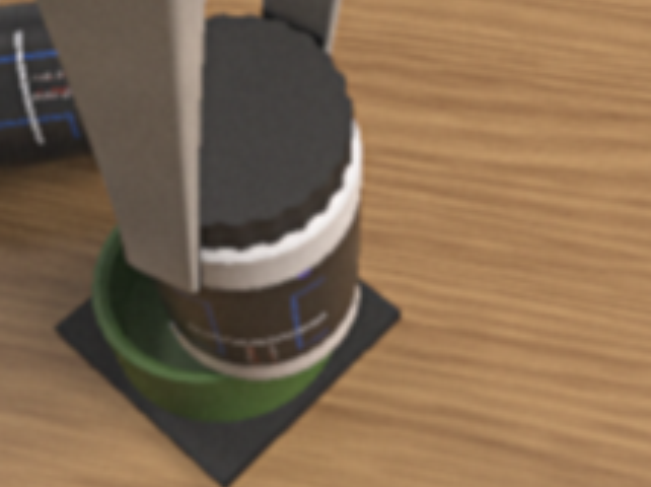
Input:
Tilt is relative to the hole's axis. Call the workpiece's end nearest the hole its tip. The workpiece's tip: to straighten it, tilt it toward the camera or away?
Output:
Toward, by 7.2°.
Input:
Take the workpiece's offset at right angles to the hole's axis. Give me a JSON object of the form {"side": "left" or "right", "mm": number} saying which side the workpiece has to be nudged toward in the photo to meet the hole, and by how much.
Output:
{"side": "left", "mm": 12}
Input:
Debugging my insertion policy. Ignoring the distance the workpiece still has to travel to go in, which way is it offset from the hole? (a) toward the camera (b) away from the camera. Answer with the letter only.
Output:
a
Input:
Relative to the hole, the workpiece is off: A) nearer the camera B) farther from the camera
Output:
A
